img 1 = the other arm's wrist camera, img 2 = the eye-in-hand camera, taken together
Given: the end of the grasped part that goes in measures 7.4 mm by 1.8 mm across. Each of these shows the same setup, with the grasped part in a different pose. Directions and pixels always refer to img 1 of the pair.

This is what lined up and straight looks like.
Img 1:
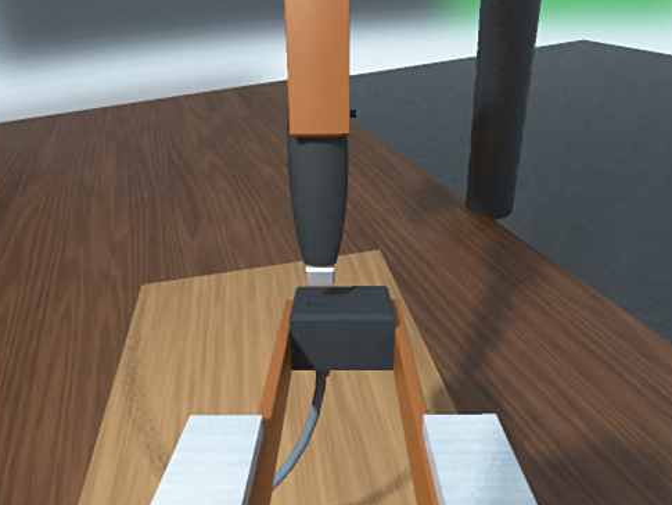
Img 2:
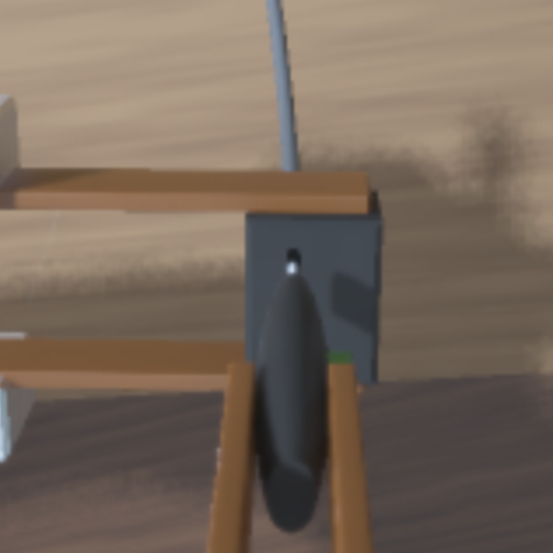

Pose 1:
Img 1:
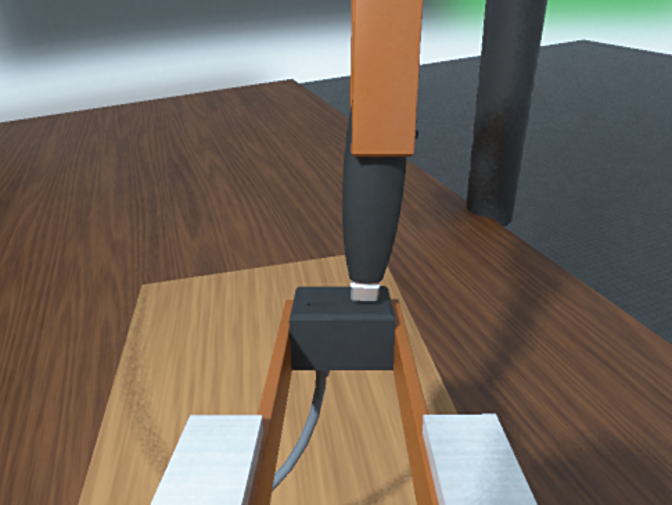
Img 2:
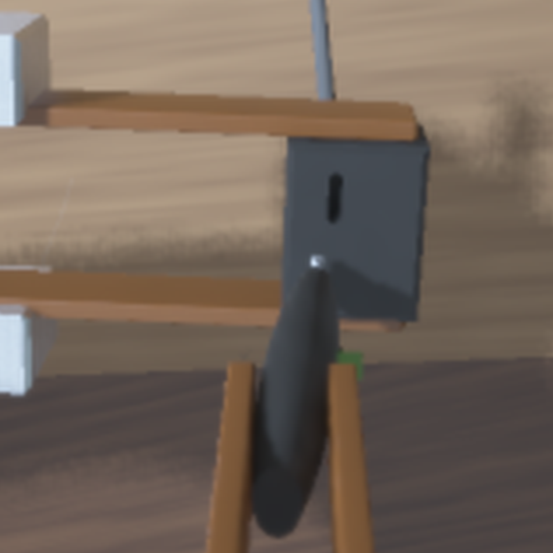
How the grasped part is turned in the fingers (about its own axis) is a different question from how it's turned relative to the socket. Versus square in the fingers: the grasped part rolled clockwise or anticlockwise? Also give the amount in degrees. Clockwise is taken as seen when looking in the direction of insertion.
0.1° anticlockwise

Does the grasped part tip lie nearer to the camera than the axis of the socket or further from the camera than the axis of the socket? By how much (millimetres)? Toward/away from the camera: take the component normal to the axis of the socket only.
1.9 mm nearer

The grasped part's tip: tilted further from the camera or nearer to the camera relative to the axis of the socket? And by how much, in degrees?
4.6° further

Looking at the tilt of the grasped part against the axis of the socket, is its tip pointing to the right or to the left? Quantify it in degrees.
3.2° left

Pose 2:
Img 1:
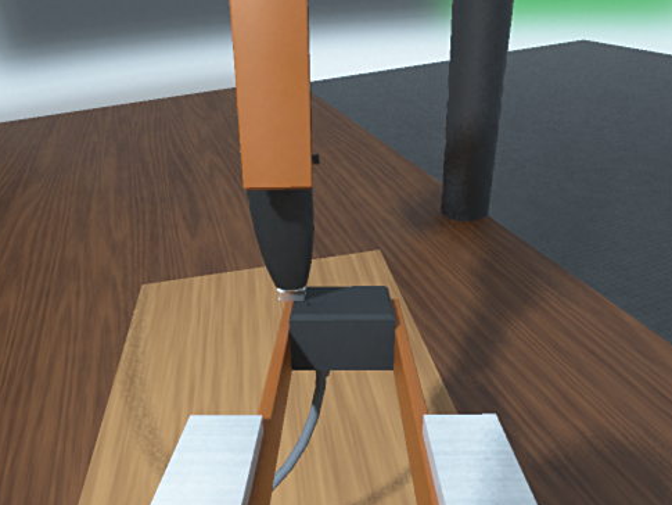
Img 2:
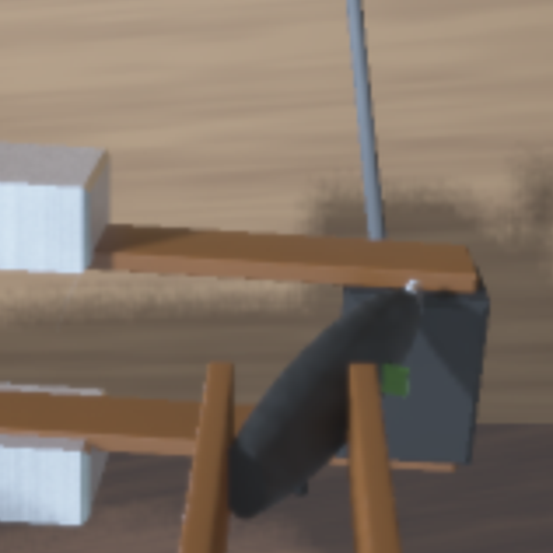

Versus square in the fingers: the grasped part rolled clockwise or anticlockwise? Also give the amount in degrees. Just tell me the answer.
0.4° clockwise

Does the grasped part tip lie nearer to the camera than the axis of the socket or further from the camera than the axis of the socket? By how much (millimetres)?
2.9 mm further

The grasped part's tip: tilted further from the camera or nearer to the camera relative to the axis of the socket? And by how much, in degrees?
22.7° further

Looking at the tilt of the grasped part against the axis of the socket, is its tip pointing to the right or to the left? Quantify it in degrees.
2.4° right

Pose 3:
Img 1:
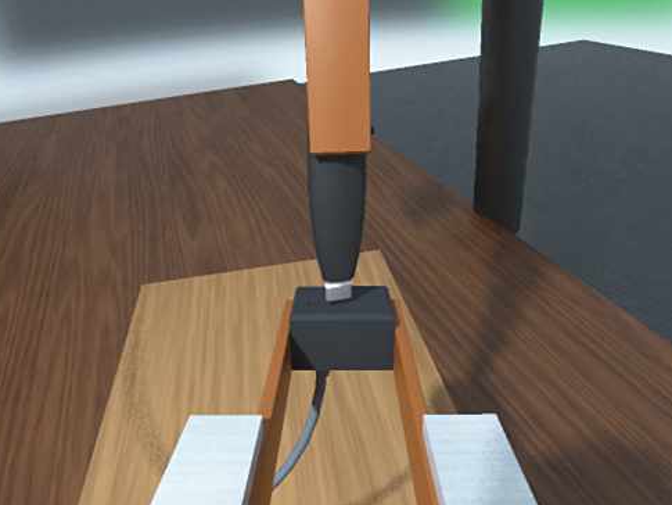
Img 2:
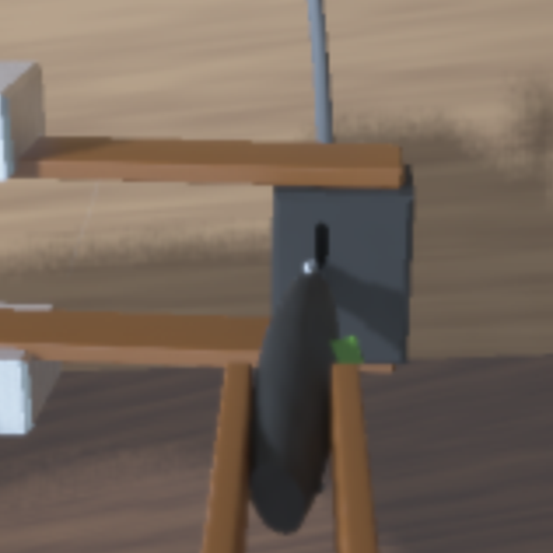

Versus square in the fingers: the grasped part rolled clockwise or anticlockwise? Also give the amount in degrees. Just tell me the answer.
19.5° anticlockwise

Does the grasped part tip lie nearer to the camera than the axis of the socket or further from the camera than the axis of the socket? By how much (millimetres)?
0.6 mm nearer

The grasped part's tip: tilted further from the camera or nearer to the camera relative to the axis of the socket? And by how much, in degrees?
2.2° further

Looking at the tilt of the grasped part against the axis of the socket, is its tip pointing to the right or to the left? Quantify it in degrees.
0.3° right

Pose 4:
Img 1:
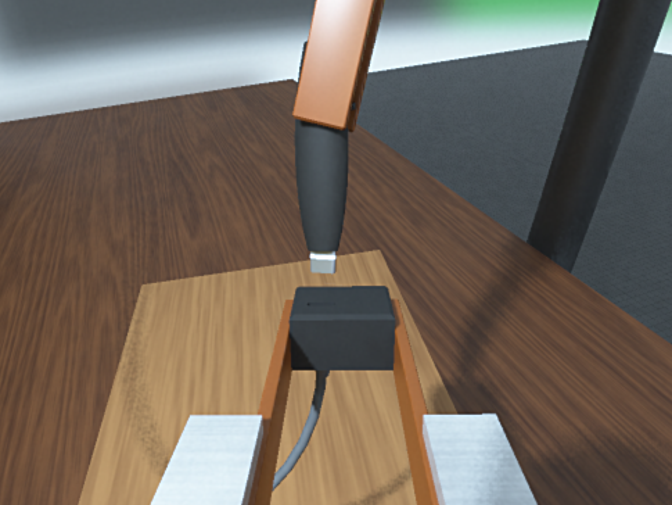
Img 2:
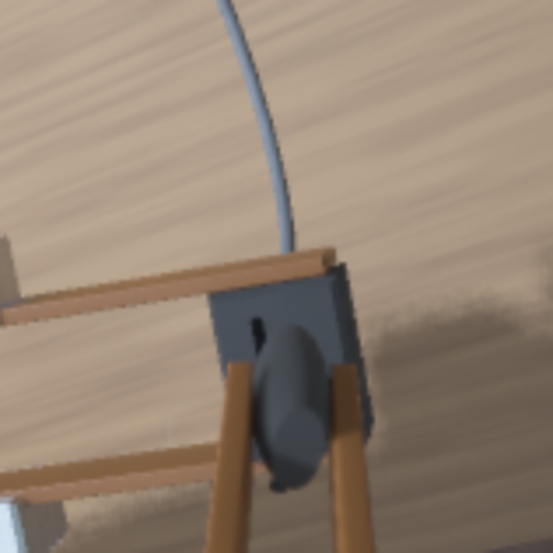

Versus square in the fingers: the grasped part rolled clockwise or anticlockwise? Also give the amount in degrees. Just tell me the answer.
10.2° clockwise

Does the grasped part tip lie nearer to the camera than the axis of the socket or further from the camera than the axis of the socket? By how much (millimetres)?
4.6 mm further

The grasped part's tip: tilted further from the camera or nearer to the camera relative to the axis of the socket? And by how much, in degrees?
10.2° nearer

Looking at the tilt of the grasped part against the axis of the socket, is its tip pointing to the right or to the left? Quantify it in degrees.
0.4° left

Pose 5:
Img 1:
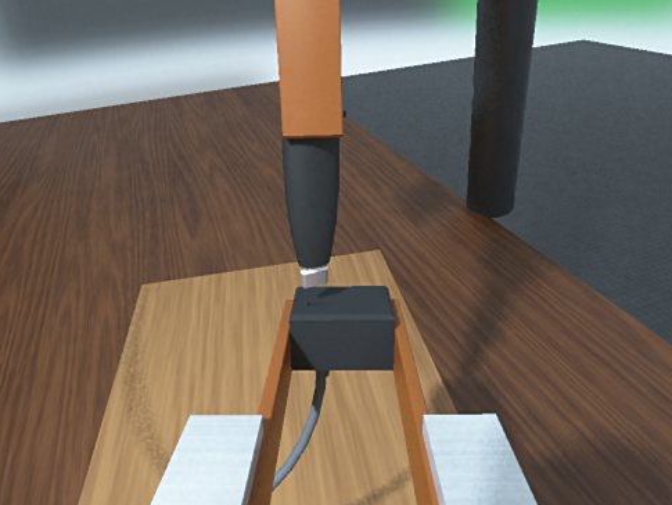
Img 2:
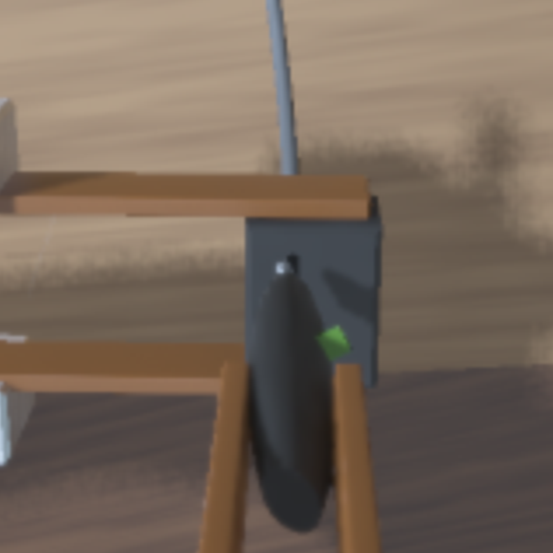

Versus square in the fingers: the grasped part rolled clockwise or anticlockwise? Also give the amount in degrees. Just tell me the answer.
29.3° anticlockwise

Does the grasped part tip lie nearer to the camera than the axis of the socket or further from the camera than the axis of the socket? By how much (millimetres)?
0.1 mm further

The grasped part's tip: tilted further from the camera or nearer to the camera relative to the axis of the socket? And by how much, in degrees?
0.0°

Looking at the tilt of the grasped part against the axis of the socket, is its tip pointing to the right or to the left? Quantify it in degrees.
0.0°
